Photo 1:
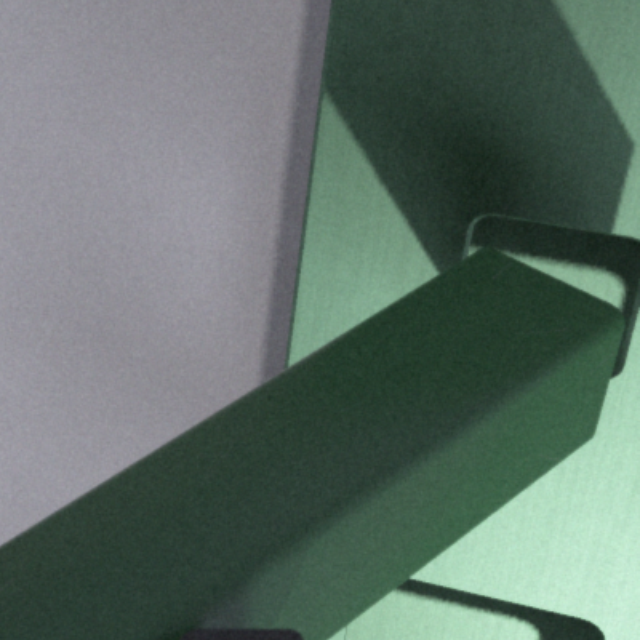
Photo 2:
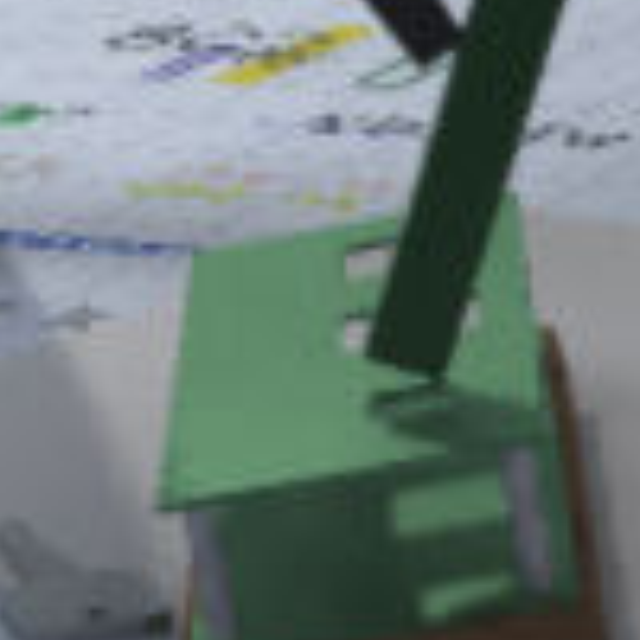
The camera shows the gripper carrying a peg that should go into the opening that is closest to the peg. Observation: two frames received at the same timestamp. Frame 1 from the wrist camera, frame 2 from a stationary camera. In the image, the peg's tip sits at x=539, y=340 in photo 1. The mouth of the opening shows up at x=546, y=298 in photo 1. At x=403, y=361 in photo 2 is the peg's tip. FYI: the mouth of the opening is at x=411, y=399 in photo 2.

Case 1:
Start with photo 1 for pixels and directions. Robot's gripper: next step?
Swing the peg's tail end 28° to the right, pivoting on its leading end. Then slide it straight in.
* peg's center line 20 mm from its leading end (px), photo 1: x=383, y=448
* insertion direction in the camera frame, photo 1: [0.37, -0.51, 0.78]
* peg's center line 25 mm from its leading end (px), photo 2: x=452, y=206
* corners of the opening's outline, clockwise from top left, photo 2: x=369, y=395, x=452, y=379, x=454, y=404, x=369, y=420
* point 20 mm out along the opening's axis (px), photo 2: x=386, y=273
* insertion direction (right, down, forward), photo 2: [0.20, 0.93, 0.30]
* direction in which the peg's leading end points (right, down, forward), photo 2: [-0.28, 0.91, 0.32]
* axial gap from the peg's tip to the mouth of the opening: 6 mm
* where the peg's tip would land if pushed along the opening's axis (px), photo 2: x=411, y=399
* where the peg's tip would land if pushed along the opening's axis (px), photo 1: x=545, y=299
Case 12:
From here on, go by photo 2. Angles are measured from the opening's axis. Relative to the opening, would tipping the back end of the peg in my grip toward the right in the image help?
No
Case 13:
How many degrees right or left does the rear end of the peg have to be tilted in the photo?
28° left.
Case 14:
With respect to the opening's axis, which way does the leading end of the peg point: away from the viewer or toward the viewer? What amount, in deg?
1° away
